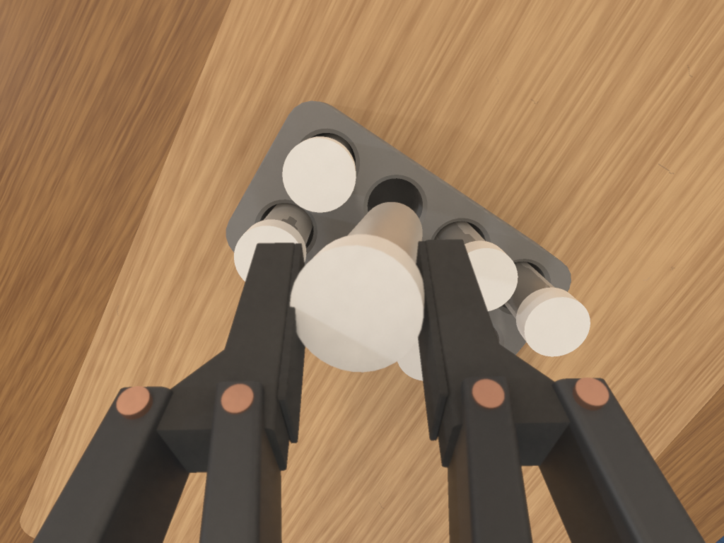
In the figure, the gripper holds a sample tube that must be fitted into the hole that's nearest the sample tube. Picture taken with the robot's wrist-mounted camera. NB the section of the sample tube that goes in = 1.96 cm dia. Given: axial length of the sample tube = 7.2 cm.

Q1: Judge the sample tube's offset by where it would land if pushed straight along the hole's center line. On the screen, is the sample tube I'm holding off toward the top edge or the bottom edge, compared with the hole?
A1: top
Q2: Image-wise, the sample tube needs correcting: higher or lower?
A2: Lower
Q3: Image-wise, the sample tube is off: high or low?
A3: High
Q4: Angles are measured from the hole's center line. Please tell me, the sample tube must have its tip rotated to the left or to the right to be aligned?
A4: To the left.
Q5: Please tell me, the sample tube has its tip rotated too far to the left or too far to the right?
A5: Too far to the right.
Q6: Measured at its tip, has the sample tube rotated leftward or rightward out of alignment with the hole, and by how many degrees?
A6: Rightward, 9°
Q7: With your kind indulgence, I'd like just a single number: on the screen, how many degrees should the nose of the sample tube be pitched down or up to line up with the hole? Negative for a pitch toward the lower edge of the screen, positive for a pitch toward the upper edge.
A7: +3°
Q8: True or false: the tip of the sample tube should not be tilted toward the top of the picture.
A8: False
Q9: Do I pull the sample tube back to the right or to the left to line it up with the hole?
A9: right
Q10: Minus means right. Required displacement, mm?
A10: -5 mm
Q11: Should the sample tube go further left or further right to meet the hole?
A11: right
